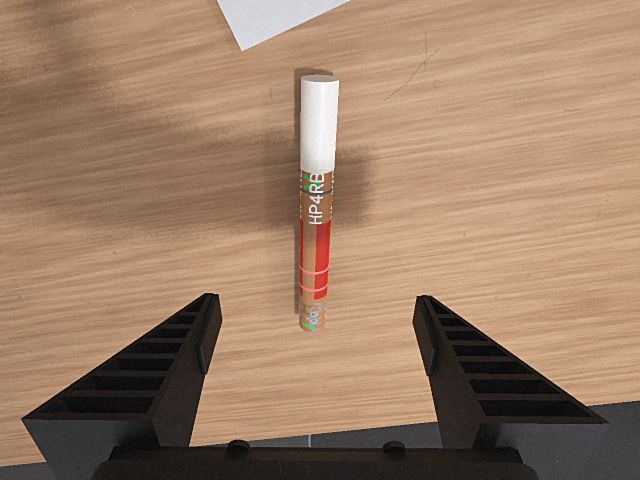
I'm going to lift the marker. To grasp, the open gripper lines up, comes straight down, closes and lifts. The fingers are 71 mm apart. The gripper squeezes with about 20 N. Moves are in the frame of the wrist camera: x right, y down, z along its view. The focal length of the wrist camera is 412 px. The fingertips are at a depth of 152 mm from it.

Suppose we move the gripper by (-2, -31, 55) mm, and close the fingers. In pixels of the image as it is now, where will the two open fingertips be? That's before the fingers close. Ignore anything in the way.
(242, 226) and (384, 228)

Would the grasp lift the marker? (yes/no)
no
